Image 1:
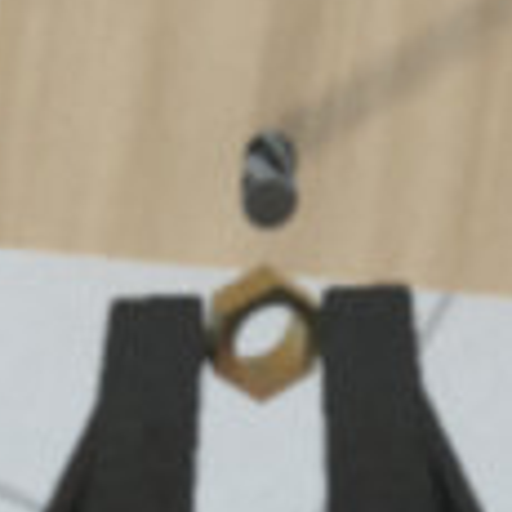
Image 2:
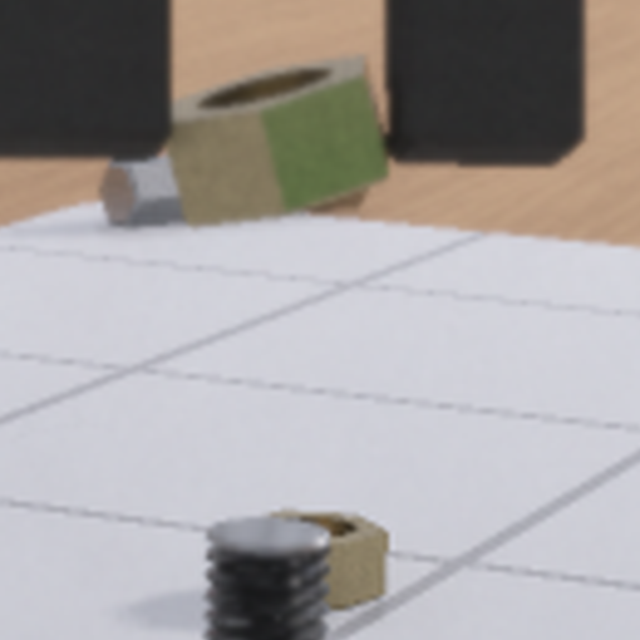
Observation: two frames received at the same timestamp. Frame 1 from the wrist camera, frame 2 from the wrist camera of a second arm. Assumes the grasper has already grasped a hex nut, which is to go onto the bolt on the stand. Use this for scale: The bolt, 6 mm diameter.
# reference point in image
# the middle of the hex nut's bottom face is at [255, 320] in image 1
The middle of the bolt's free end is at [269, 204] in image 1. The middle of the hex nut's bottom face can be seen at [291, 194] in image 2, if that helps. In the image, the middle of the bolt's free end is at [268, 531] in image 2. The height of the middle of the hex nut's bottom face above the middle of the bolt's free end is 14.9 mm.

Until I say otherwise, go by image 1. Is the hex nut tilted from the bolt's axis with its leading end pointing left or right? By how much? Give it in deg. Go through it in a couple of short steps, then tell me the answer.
Leading end at [255, 320]
10 mm back along its center line: [286, 367]
If it were straight, that would be at [254, 371]
The difference has a component of 31.9 px right
At about 11.55 px/mm, that's 31.9 / 11.55 = 2.8 mm
Its back end leans asin(2.8 / 10) = 16° that way, so its leading end points left
Answer: left, 16 degrees
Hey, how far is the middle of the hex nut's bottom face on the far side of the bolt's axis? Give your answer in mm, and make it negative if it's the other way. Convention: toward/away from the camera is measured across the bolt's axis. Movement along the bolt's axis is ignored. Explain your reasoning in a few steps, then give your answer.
Image 1: leading end at [255, 320], bolt at [269, 204]
Image 2: leading end at [291, 194], bolt at [268, 531]
Let g be the gap along the axis, d the offset away from image 1's camera, and s the offset to the right in image 1
s ≈ -1.2 mm
In image 1 it looks 10.3 mm out along the axis: 0.35 g + 0.94 d + 0.01 s = 10.3
In image 2 it looks 15.7 mm out along the axis: 0.97 g + 0.24 d - 0.03 s = 15.7
Solving: g = 14.8 mm, d = 5.5 mm
Answer: 5.5
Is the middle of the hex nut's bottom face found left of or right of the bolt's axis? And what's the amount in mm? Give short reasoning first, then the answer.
Leading end at [255, 320], bolt at [269, 204]
Gap along the axis ≈ 14.9 mm
Pushed straight on, it lands at [256, 256]
Its miss has a component of 11.9 px left
Scale that way ≈ 9.78 px/mm
Offset = 11.9 / 9.78 = 1.2 mm
Answer: left, 1.2 mm
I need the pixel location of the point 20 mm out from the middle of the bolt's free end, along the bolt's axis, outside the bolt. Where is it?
[269, 286]
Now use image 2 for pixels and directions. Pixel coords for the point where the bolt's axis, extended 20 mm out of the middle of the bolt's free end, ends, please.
[280, 98]
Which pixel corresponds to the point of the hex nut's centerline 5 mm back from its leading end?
[264, 90]
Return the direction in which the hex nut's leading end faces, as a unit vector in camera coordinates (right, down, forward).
[0.24, 0.93, 0.27]
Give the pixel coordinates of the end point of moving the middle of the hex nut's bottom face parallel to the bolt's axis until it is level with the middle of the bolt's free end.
[282, 504]
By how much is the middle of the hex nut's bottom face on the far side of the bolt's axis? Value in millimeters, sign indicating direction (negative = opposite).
5.5
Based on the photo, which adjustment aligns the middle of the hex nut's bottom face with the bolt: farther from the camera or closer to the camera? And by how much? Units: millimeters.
closer, 5.5 mm
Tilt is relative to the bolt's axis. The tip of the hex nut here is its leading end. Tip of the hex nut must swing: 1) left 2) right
1
